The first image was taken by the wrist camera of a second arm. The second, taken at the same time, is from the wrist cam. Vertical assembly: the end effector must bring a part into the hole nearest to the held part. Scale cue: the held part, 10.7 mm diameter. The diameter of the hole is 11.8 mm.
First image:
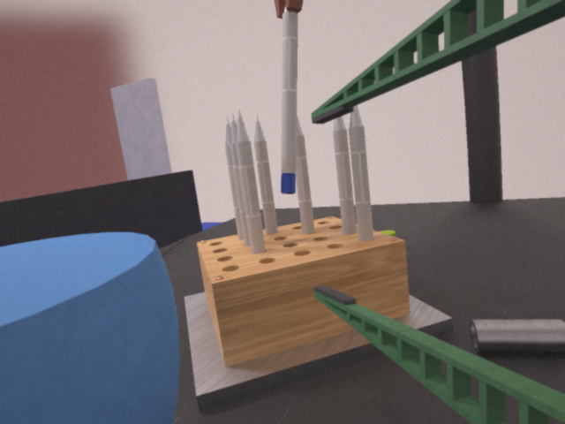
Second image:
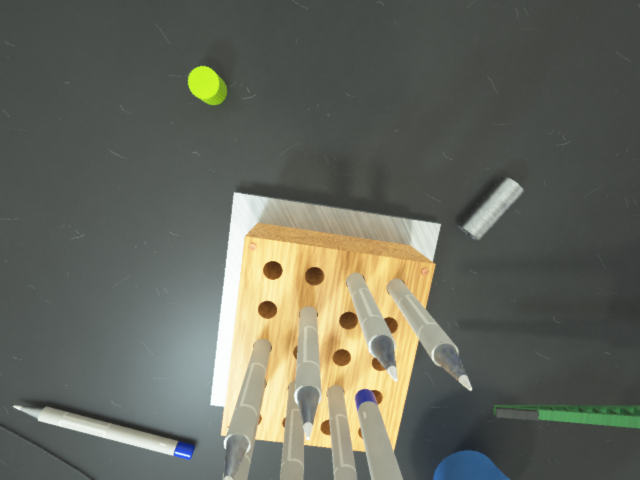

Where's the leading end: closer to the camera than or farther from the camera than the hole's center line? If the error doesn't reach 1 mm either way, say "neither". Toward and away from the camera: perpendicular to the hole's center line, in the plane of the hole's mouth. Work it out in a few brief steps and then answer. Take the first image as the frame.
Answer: The first image: leading end at (288, 193), hole at (290, 245)
The second image: leading end at (364, 398), hole at (341, 357)
Let g be the gap along the axis, d the offset away from the first image's camera, and s the offset to the right in the first image
s ≈ 3.1 mm
In the first image it looks 36.4 mm out along the axis: 0.96 g + 0.27 d = 36.4
In the second image it looks 8.1 mm across the axis (right is positive): -0.81 d + 0.59 s = 8.1
Solving: g = 40.1 mm, d = -7.7 mm
=> closer
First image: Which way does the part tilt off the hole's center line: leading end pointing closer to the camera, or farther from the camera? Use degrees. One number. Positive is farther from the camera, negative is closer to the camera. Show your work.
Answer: If it were straight, the part would be seen about 83° from end-on
It's seen about 88° from end-on
Its back end leans 88 - 83 = 5° farther from the camera, so its leading end points closer to the camera
=> -5
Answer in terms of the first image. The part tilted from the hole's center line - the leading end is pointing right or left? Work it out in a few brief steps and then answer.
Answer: Leading end at (288, 193)
50 mm back along its center line: (289, 123)
If it were straight, that would be at (279, 122)
The difference has a component of 9.6 px right
At about 1.43 px/mm, that's 9.6 / 1.43 = 6.7 mm
Its back end leans asin(6.7 / 50) = 8° that way, so its leading end points left
=> left
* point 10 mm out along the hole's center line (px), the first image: (288, 232)
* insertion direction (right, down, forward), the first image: [0.13, 0.98, 0.16]
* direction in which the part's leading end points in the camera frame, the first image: [-0.01, 1.00, 0.07]
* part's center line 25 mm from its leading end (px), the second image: (371, 423)
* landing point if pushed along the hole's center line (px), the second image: (355, 358)
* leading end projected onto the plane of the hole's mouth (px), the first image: (294, 247)
